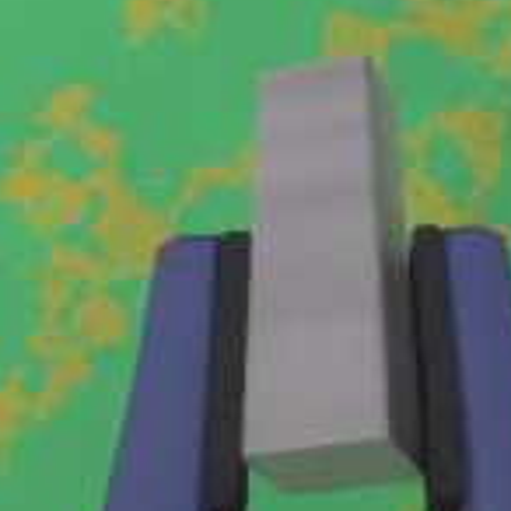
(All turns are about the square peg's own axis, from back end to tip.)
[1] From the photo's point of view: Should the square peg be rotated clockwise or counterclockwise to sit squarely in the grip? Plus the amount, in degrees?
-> 17° clockwise
